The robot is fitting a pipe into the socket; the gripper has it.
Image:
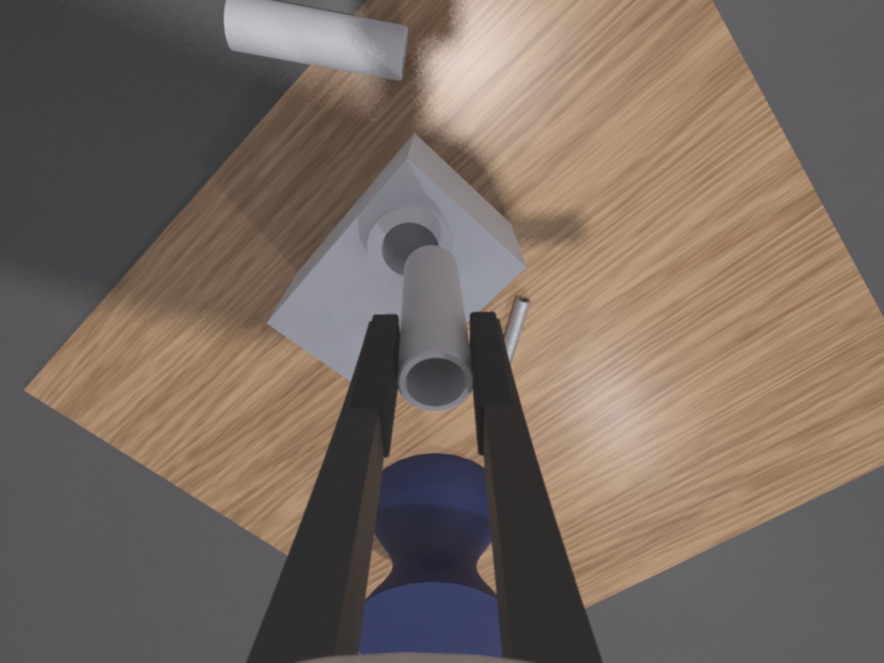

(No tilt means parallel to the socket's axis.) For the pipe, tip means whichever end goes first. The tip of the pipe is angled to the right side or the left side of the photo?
It is angled to the left side.
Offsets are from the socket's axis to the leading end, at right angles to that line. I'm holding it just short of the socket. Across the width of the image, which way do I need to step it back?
To the left.
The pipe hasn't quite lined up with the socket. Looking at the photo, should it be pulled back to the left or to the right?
It should be pulled back to the left.
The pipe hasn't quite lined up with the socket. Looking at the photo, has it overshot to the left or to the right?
It has overshot to the right.
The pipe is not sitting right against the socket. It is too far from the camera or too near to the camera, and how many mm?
Too far from the camera, by 2.5 mm.
